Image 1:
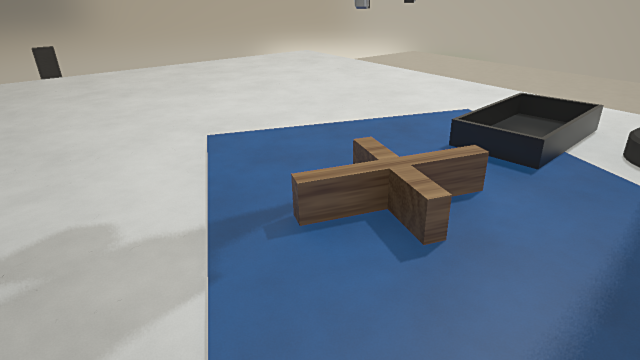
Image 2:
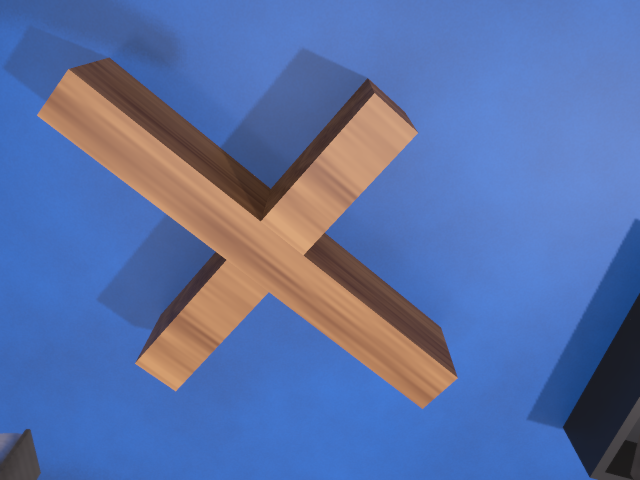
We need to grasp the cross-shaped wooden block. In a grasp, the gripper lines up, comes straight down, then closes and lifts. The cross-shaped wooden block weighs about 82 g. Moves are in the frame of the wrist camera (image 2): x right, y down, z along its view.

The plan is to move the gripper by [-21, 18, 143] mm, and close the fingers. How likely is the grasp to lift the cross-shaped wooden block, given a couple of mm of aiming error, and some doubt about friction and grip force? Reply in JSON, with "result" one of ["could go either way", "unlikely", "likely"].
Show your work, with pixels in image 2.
Open fingertips: [161, 365] and [376, 365]
Their height above the table: 11 mm
Way in: a finger hits the cross-shaped wooden block at [400, 392].
Answer: {"result": "unlikely"}

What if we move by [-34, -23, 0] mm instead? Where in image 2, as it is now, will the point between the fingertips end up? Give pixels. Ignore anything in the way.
[81, 280]

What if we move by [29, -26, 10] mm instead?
[523, 255]

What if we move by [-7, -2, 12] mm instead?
[286, 408]

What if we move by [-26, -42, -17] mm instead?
[93, 114]

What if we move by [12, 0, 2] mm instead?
[419, 446]

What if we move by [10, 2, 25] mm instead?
[383, 410]
